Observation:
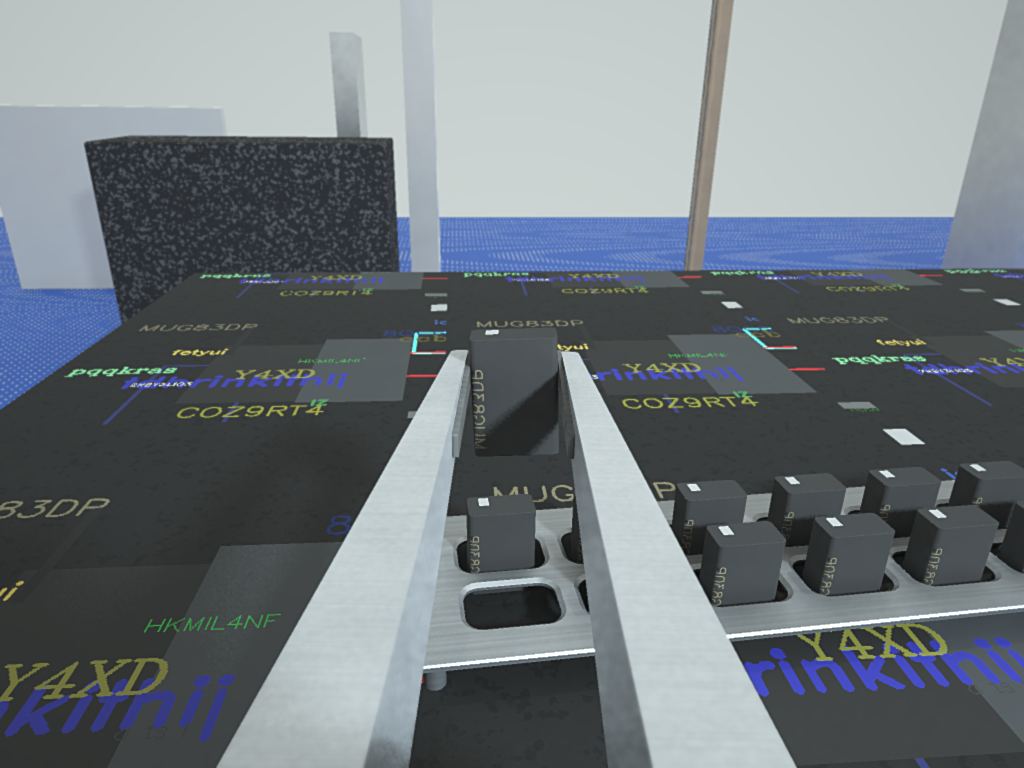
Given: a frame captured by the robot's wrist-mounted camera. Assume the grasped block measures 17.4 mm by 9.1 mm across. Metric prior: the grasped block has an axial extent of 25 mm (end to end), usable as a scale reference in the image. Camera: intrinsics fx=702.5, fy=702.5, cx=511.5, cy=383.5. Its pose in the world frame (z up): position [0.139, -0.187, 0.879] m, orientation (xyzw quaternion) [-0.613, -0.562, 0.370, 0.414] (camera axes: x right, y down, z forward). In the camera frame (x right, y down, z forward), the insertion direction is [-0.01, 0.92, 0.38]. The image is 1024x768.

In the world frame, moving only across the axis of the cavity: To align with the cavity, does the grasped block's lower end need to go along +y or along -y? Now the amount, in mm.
-y, 0.1 mm
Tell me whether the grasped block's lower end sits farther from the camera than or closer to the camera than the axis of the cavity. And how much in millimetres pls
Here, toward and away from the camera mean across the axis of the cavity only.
Closer, 4.8 mm
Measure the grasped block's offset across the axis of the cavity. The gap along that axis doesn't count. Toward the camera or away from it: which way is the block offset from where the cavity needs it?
Toward
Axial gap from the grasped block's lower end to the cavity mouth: 44.6 mm
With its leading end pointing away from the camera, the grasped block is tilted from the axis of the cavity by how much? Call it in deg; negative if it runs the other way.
-5
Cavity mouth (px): (511, 602)
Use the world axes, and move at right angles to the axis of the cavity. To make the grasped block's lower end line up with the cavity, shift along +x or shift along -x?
-x
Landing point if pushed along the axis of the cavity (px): (514, 616)
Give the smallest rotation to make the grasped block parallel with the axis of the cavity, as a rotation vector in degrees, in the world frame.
[-2, 5, 0]
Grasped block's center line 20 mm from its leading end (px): (513, 355)
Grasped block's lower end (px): (516, 447)
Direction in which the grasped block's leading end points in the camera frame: [0.03, 0.95, 0.30]
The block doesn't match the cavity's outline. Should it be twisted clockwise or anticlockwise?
anticlockwise
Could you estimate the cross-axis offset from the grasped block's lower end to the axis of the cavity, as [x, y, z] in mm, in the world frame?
[-4.8, -0.1, 0.0]
